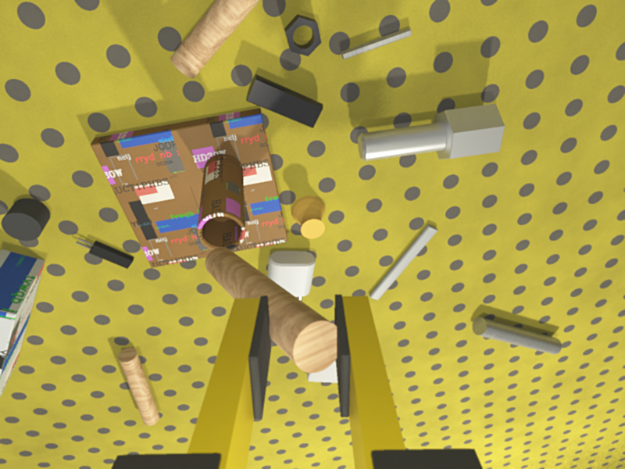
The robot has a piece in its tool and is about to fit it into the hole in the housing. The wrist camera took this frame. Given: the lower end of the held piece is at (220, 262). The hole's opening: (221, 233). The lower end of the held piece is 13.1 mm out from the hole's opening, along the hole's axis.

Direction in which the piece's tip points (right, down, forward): [-0.46, -0.17, 0.87]

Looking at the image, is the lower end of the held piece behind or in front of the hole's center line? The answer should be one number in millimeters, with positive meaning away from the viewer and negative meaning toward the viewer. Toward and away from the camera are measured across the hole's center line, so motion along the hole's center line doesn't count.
6.6

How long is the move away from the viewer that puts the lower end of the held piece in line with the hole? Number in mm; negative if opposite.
-6.6

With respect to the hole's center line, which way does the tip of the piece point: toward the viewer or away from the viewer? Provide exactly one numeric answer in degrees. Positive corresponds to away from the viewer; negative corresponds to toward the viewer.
28
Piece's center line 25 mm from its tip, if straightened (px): (219, 302)
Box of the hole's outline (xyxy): [201, 217, 240, 248]
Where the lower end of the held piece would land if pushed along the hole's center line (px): (221, 244)
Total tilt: 31°
